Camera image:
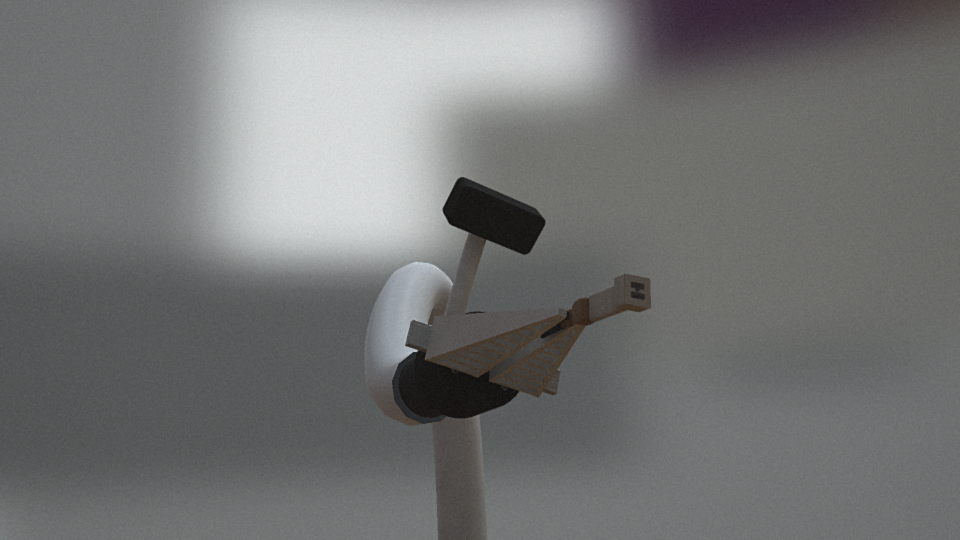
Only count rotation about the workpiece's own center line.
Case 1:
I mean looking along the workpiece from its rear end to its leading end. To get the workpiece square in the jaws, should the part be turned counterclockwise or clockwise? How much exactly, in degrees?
Counterclockwise, 11.0 degrees
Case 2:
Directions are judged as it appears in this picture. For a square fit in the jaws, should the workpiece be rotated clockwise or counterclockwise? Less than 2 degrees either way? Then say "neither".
Clockwise
